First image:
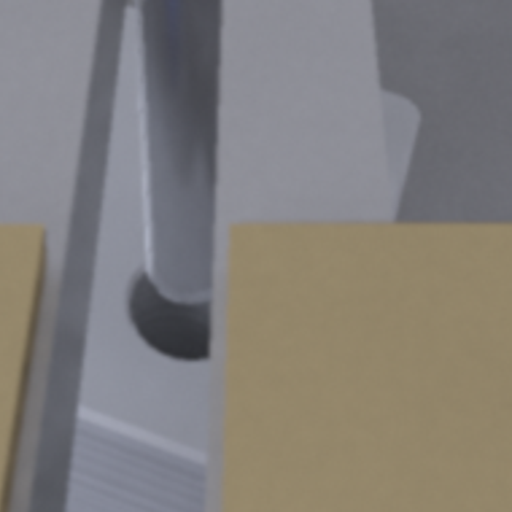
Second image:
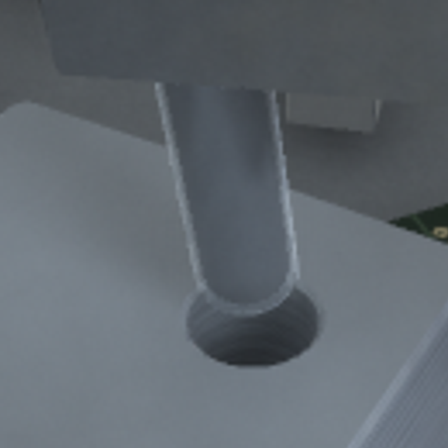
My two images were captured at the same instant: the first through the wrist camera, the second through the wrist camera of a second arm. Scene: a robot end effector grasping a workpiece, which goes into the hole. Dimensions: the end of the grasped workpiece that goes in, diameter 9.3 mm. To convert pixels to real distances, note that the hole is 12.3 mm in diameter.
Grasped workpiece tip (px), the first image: [191, 270]
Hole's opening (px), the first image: [188, 304]
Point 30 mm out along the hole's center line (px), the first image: [230, 100]
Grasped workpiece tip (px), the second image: [248, 279]
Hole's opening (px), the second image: [252, 316]
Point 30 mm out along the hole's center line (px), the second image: [254, 45]
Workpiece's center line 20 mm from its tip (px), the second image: [221, 123]
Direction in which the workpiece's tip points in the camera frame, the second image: [0.07, 0.59, 0.81]
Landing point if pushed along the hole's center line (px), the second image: [248, 317]
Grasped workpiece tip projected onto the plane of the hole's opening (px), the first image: [185, 300]

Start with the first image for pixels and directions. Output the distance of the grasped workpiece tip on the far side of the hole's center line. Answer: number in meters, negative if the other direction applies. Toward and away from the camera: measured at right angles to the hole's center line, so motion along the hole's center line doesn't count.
0.0004

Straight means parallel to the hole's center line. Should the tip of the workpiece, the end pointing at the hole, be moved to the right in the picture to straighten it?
No

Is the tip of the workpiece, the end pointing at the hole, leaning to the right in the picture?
Yes

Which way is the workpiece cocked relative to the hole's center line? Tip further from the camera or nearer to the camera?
Nearer
